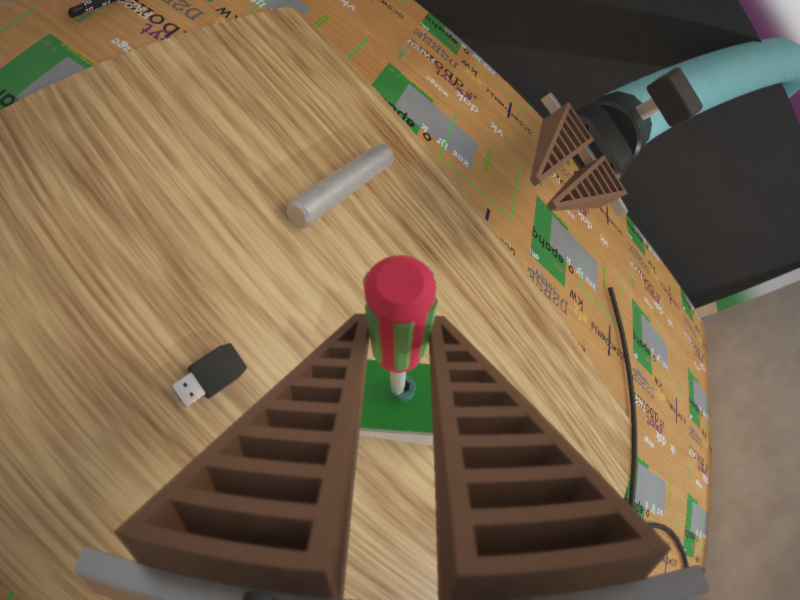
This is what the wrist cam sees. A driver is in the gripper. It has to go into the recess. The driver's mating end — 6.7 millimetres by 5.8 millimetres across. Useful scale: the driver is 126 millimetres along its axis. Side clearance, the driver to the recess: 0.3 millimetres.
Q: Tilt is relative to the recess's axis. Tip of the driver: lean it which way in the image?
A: Left
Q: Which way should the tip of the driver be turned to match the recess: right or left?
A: Left
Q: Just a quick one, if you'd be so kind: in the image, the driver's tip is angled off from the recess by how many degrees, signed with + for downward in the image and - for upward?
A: -3°
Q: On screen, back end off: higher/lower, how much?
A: Lower, 3°
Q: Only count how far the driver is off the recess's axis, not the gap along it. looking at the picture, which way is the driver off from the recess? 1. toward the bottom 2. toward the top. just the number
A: 1
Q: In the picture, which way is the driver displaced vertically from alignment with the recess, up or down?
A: Down
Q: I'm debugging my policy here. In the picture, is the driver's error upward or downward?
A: Downward
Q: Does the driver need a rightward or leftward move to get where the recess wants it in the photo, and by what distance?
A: Rightward, 3 mm
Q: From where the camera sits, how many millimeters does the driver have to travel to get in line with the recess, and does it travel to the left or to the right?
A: 3 mm, to the right
